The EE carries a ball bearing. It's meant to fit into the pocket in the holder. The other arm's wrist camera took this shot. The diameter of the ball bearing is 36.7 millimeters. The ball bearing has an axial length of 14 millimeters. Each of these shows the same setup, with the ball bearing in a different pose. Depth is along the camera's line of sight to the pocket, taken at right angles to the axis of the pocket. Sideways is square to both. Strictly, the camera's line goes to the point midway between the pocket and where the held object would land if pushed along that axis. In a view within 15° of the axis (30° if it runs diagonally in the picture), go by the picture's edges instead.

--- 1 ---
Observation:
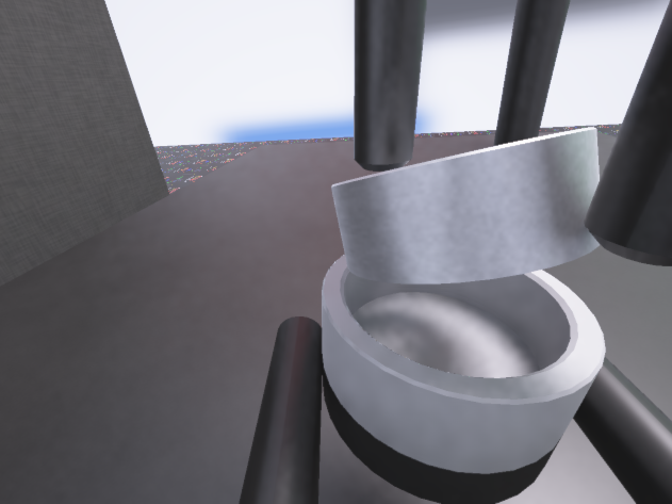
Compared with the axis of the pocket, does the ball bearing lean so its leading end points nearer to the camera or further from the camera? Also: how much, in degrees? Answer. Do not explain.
Nearer, 11°

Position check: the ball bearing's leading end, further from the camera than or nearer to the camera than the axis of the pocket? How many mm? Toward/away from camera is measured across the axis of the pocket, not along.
0 mm

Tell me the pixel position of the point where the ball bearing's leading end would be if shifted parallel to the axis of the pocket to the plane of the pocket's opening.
[446, 289]

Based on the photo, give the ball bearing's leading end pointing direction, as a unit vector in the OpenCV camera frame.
[0.21, 0.96, 0.17]

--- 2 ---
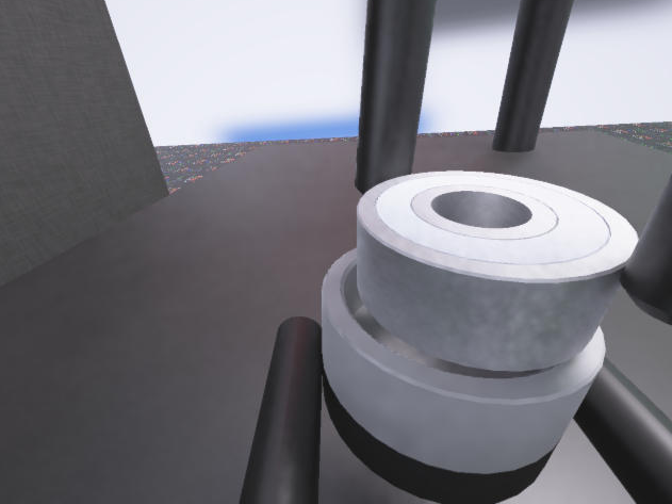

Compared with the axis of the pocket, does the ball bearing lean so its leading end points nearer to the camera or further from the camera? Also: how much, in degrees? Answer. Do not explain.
Further, 4°

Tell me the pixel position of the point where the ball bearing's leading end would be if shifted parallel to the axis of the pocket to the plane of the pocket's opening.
[460, 292]

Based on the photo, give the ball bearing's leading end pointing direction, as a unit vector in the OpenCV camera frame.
[0.04, 0.86, 0.51]

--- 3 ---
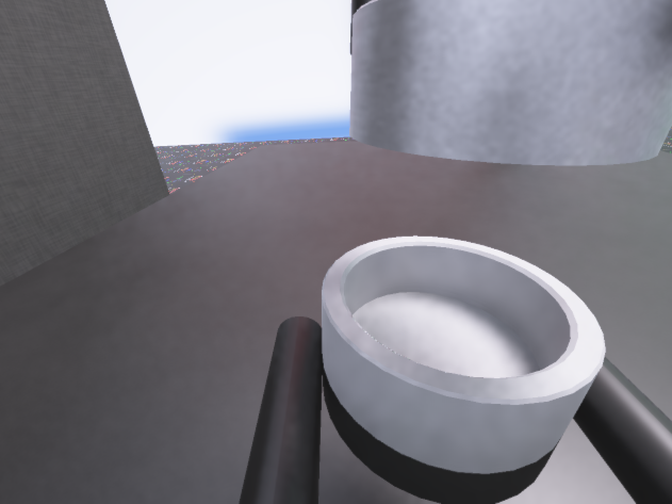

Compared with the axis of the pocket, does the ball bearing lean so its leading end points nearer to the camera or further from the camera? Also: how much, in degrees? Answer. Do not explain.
0°

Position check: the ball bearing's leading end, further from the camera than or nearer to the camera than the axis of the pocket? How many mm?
0 mm

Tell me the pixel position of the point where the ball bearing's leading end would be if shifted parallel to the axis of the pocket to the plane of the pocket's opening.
[447, 289]

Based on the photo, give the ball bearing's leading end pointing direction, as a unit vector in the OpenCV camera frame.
[0.00, 0.89, 0.46]

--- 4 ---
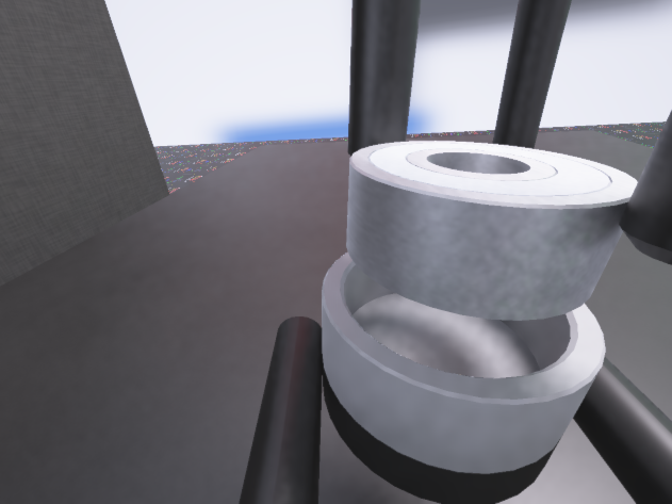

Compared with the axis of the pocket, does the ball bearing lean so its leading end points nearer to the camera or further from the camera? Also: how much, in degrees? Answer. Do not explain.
0°

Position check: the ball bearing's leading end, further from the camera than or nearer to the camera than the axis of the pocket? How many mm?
0 mm

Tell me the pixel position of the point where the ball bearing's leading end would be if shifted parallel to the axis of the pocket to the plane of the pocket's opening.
[447, 289]

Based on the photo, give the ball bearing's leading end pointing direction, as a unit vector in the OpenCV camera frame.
[-0.01, 0.88, 0.47]

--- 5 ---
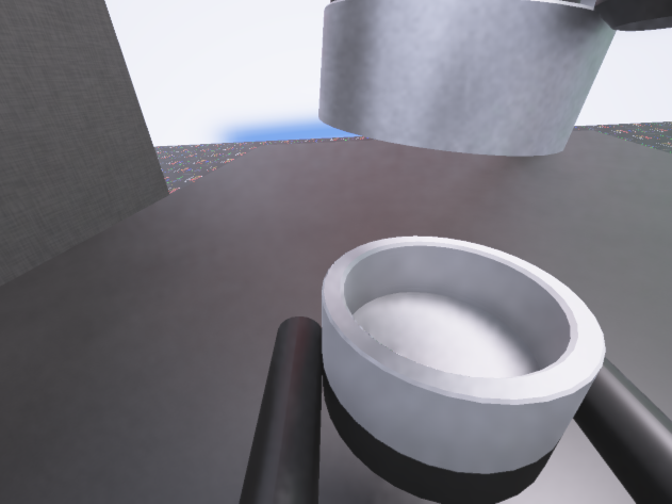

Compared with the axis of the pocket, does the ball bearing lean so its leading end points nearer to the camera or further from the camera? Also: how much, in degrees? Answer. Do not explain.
Further, 1°

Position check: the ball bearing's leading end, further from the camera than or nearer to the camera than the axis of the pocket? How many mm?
Further, 5 mm

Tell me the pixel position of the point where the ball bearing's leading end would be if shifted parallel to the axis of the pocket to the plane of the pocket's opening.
[411, 267]

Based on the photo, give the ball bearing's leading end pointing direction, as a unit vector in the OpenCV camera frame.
[-0.08, 0.86, 0.51]

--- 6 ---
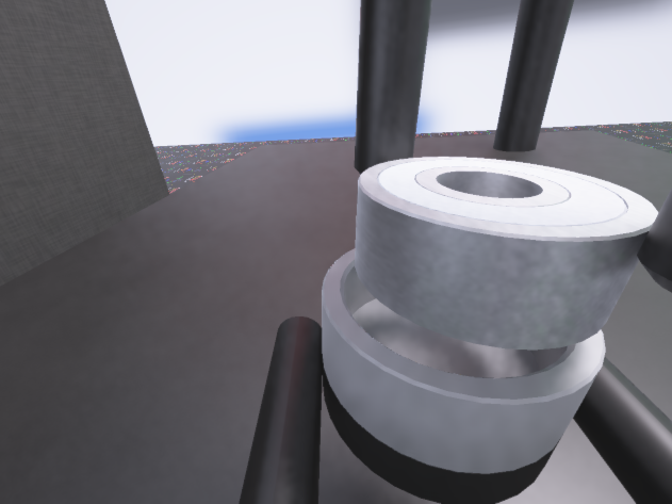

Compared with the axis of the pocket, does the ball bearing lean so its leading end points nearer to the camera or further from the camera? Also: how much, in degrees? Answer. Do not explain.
0°

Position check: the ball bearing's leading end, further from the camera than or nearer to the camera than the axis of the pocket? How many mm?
Nearer, 1 mm

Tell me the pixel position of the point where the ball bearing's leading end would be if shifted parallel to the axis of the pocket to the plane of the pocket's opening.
[459, 296]

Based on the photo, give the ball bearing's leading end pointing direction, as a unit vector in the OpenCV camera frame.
[0.00, 0.89, 0.46]

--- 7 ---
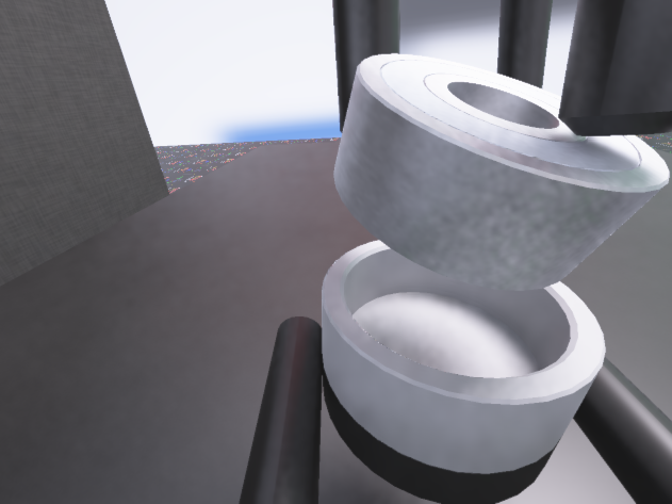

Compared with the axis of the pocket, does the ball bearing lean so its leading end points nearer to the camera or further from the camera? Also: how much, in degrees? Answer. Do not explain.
Further, 11°

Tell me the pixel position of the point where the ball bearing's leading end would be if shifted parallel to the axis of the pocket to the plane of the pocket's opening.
[433, 288]

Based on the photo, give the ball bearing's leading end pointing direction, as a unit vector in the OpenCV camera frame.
[-0.19, 0.71, 0.68]

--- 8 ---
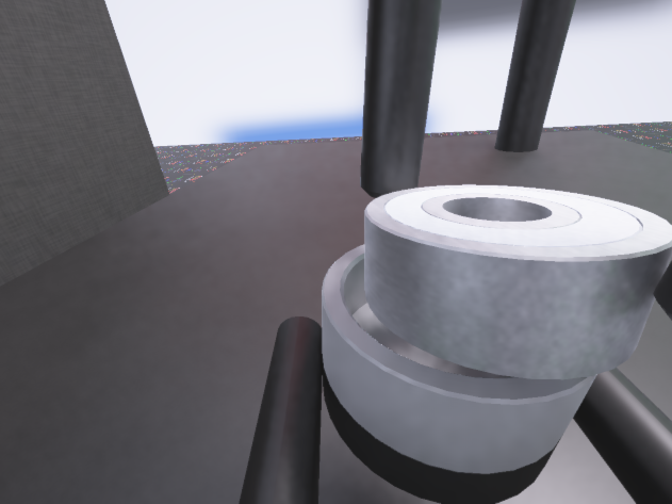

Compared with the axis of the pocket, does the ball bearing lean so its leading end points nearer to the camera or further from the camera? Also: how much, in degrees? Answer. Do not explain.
Nearer, 4°

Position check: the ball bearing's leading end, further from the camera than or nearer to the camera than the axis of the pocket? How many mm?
Nearer, 3 mm

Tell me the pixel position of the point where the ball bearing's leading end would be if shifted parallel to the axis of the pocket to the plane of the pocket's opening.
[476, 308]

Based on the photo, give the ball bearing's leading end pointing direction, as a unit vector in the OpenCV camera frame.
[0.04, 0.93, 0.36]
